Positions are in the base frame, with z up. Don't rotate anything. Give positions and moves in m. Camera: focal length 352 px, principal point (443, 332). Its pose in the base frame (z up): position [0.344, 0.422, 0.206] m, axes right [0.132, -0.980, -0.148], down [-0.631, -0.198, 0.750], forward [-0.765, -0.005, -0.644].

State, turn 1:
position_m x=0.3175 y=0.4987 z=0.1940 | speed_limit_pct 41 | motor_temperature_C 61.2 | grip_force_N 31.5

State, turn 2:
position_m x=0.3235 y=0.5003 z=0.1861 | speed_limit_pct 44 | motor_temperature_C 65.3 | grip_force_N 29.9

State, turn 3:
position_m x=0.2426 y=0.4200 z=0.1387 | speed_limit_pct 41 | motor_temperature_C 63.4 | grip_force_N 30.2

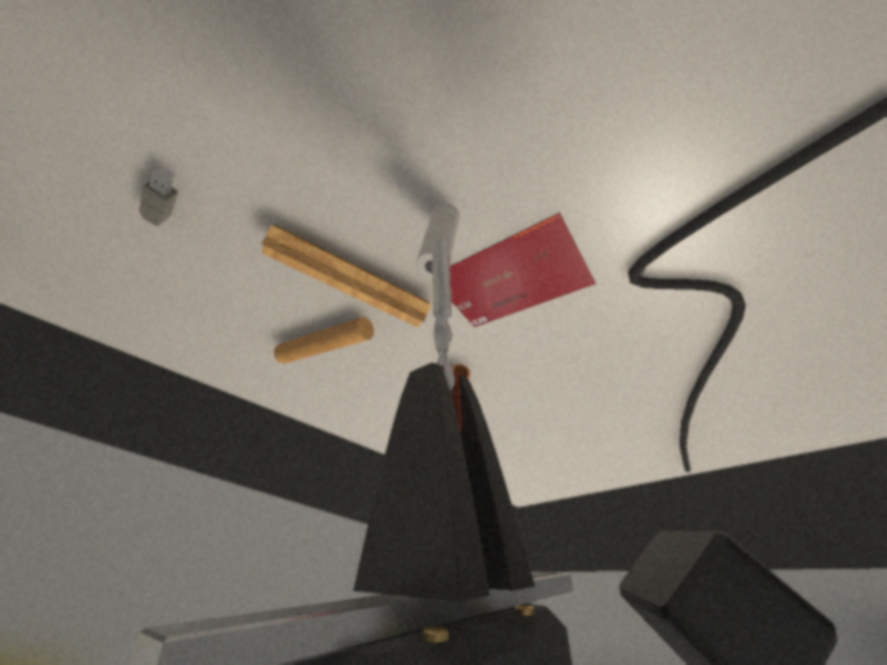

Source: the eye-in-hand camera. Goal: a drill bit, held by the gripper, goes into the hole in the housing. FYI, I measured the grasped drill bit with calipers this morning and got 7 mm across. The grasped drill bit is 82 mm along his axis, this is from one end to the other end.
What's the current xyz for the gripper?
x=0.2426 y=0.4200 z=0.1387
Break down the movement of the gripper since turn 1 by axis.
x=-0.0749 y=-0.0787 z=-0.0553
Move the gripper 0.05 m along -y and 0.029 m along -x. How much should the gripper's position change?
x=-0.0290 y=-0.0500 z=0.0000
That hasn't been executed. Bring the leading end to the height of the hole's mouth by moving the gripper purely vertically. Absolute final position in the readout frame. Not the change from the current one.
x=0.2426 y=0.4200 z=0.1379
